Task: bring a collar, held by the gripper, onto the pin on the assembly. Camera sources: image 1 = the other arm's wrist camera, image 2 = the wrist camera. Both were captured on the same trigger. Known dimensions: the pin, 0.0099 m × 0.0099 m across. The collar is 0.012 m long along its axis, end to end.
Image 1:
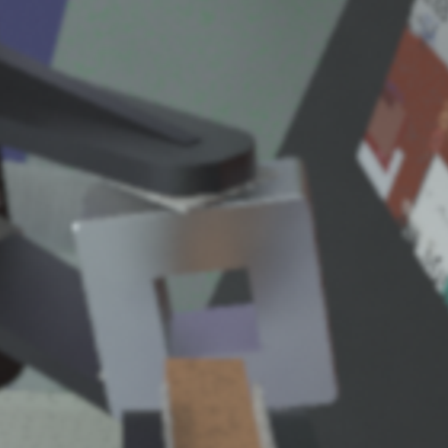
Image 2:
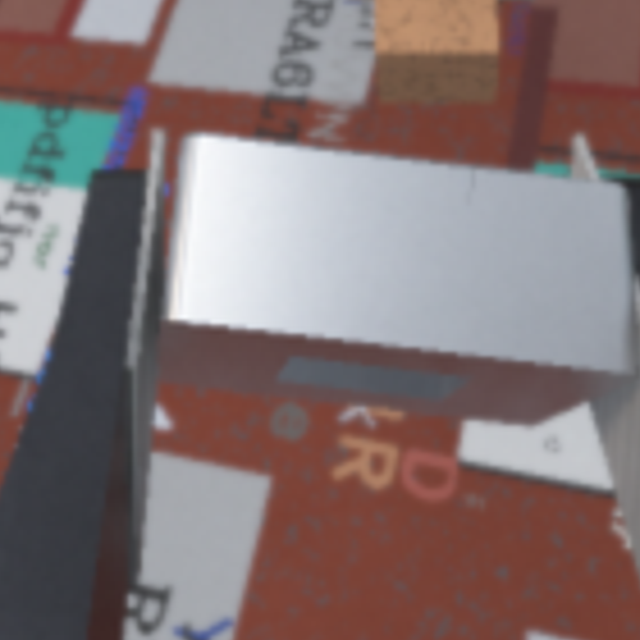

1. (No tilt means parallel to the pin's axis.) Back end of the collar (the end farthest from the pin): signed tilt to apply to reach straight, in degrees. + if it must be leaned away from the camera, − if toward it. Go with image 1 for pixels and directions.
2°

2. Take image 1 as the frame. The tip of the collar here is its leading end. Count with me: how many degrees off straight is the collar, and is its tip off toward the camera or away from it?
2 degrees, away from the camera.

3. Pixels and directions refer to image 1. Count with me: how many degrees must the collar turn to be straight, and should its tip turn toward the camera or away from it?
2 degrees, toward the camera.

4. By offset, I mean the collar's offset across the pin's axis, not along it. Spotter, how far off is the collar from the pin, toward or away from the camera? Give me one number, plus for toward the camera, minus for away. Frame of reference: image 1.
+5.0 mm

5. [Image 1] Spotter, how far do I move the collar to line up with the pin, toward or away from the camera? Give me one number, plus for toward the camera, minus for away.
-5.0 mm

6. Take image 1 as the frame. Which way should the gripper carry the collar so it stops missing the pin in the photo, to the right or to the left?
It should carry it to the left.

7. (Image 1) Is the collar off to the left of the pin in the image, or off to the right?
It's off to the right.

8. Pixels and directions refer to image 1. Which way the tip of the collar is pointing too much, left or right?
It points too much to the left.

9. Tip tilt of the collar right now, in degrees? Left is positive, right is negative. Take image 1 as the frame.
+6°
